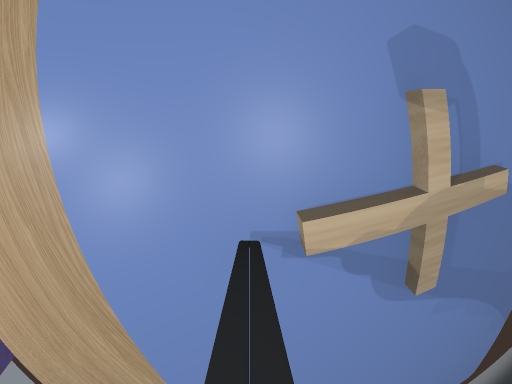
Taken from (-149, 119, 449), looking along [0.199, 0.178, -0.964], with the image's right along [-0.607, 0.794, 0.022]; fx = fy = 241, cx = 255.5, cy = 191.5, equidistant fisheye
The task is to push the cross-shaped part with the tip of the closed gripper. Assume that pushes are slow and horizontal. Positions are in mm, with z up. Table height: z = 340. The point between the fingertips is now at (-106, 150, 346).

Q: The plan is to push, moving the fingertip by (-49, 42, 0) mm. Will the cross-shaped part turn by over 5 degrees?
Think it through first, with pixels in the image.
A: The push goes from (249, 243) to (375, 214).
In the image, it goes mostly right.
The center of mass is at (431, 201).
The push's line passes through the center of mass.
Pushing right, through the center of mass, slides it with almost no turn.
Answer: No.
